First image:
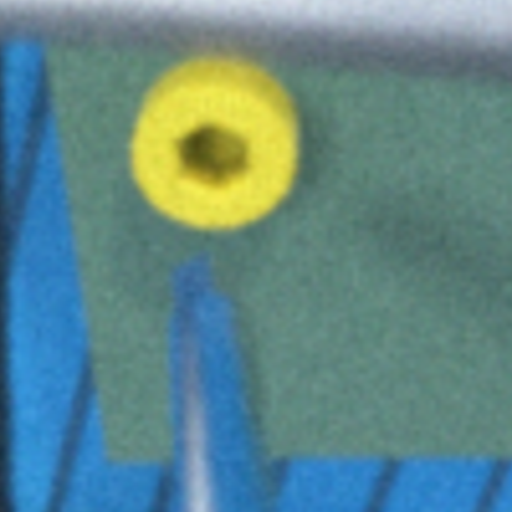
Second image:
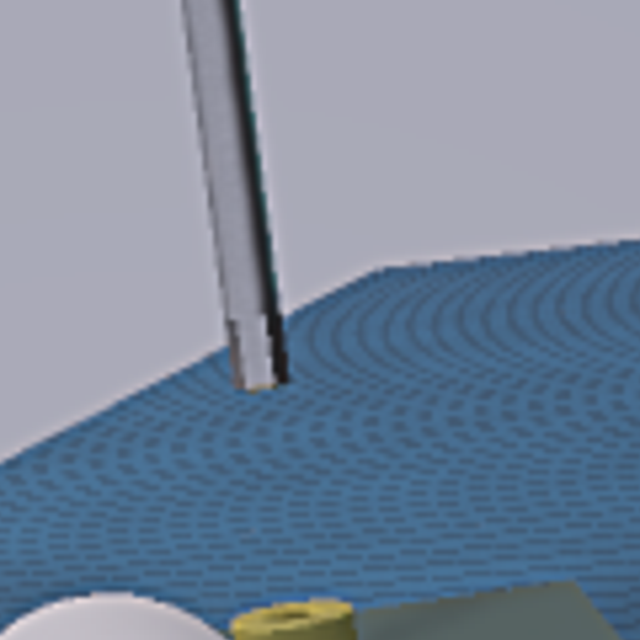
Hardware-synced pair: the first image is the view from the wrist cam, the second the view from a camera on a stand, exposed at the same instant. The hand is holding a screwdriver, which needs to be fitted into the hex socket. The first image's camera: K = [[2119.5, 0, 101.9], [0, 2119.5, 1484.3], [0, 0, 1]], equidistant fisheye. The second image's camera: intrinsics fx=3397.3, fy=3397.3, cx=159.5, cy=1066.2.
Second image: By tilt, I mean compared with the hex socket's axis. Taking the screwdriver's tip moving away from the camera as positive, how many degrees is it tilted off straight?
-6°
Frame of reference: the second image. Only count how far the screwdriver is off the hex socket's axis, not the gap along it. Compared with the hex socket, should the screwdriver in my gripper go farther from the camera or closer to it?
It should go closer to the camera.
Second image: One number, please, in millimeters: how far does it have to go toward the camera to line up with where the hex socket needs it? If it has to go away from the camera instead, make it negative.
+1.7 mm
